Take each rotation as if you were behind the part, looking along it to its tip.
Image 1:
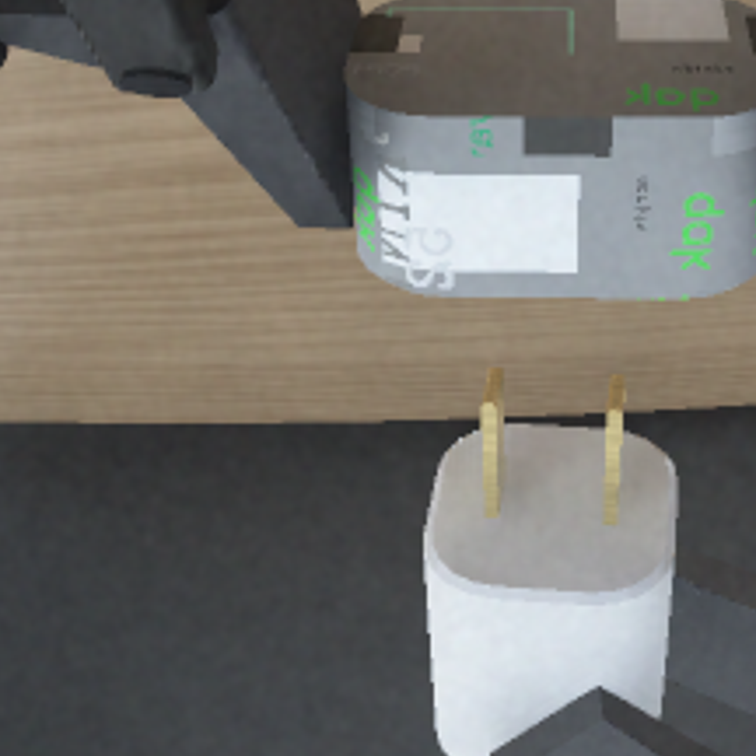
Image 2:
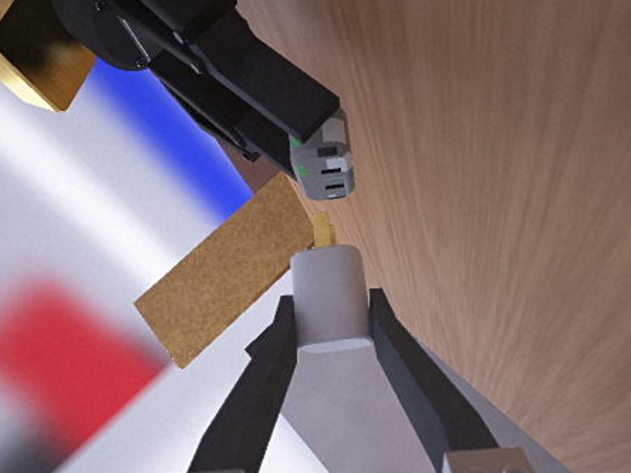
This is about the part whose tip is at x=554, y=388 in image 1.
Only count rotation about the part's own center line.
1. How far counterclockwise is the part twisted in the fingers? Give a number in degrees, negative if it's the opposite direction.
+9.8
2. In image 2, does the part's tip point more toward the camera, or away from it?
away
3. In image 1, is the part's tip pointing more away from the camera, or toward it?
toward
